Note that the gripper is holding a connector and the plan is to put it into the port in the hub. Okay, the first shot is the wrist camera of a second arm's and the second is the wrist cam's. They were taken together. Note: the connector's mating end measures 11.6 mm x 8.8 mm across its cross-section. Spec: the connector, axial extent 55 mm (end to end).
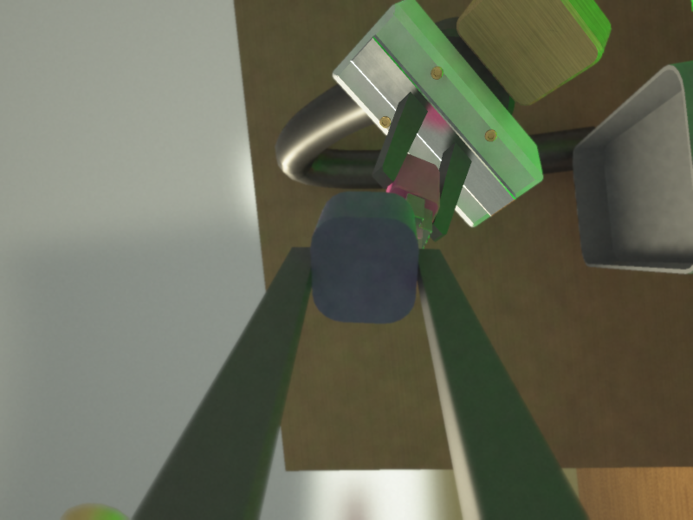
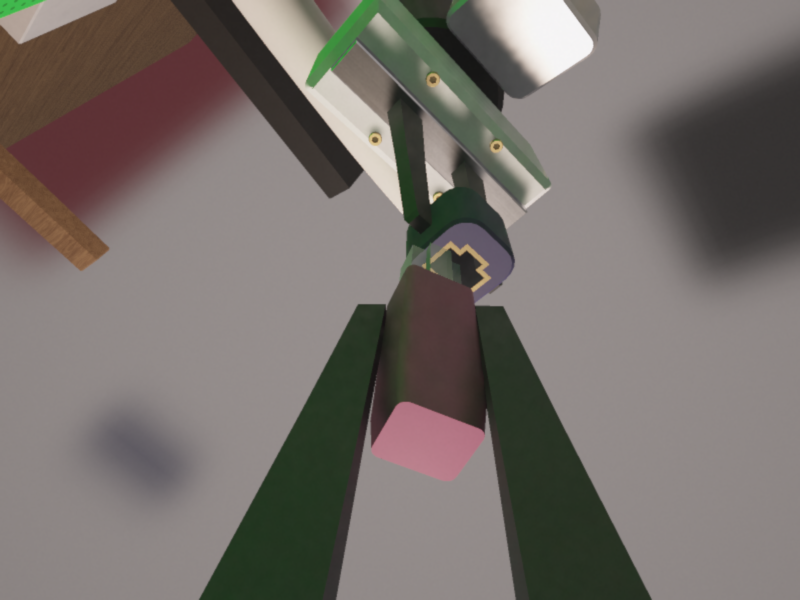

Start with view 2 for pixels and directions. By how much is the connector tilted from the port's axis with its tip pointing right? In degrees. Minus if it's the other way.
+2

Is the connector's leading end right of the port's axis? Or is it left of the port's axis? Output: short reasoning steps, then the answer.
Tip at (430, 266), port at (456, 271)
Gap along the axis ≈ 8.0 mm
Pushed straight in, it lands at (429, 248)
Its miss has a component of 25.2 px left
Scale that way ≈ 4.16 px/mm
Offset = 25.2 / 4.16 = 6.1 mm
So: Left

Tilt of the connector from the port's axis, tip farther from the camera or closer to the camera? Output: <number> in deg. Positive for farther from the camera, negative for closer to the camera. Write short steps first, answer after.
Tip at (430, 266)
50 mm back along its center line: (427, 417)
If it were straight, that would be at (439, 438)
The difference has a component of 20.1 px closer to the camera
At about 4.59 px/mm, that's 20.1 / 4.59 = 4.4 mm
Its rear end leans asin(4.4 / 50) = 5° that way, so its tip points farther from the camera
So: +5

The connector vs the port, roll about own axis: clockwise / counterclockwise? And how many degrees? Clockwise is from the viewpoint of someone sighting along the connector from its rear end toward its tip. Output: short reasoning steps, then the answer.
Across its tip, its midline runs from (406, 256) to (453, 276)
Matched to the port, that would run from (412, 249) to (447, 282)
So it's rolled about 20° counterclockwise
So: Counterclockwise, 20 degrees

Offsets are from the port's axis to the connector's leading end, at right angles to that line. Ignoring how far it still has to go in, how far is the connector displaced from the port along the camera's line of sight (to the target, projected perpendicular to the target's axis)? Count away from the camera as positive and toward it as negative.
-7.2 mm
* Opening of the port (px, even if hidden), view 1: (367, 244)
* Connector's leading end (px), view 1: (405, 233)
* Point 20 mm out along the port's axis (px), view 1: (370, 216)
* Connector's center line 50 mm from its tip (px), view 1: (413, 177)
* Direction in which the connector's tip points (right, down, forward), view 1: [-0.16, 0.44, -0.88]
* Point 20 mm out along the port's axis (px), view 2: (462, 321)
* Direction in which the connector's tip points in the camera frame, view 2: [0.05, -0.50, 0.86]
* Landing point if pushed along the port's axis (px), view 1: (406, 246)
